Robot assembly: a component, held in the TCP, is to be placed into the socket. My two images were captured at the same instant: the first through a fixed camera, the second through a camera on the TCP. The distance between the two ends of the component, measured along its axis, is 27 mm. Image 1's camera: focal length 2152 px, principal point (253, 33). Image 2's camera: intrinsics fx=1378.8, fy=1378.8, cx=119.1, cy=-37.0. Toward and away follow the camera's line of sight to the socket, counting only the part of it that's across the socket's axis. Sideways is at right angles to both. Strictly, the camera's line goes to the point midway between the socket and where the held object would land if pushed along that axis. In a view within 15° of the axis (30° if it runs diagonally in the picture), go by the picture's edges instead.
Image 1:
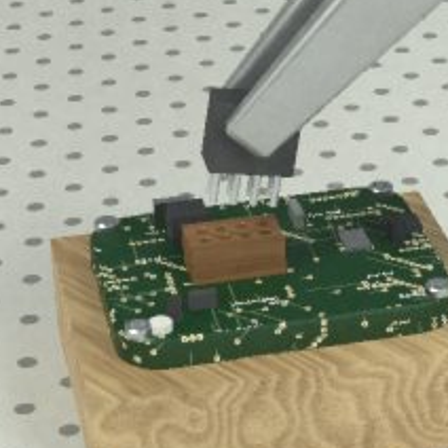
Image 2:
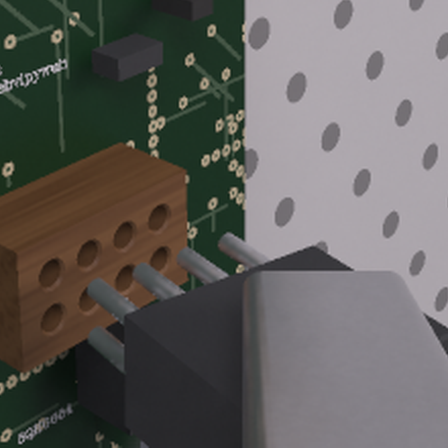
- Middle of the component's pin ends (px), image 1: (241, 199)
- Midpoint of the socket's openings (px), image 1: (232, 231)
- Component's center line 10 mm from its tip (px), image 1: (247, 162)
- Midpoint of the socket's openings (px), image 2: (108, 267)
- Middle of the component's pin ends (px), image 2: (163, 288)
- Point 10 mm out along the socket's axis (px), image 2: (178, 304)
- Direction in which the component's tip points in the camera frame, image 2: [-0.55, -0.25, 0.80]
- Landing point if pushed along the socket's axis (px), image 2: (92, 251)
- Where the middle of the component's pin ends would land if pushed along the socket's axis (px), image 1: (243, 235)
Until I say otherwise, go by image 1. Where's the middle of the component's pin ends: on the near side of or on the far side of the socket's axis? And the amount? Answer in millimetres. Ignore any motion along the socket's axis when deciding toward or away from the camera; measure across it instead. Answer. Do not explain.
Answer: Near side, 2 mm
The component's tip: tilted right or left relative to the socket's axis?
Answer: Left
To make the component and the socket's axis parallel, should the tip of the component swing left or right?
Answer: Right
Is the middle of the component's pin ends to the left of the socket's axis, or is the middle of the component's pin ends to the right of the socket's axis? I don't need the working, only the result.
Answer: Right
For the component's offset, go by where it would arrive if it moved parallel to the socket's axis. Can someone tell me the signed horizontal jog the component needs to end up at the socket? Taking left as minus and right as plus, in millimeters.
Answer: -3 mm
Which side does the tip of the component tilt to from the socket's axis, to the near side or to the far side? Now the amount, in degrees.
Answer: Near side, 2°
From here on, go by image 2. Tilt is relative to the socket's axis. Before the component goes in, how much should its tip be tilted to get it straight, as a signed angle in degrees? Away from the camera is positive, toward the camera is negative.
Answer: -8°
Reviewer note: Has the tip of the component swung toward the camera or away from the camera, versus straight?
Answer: The tip has swung 8° away from the camera.
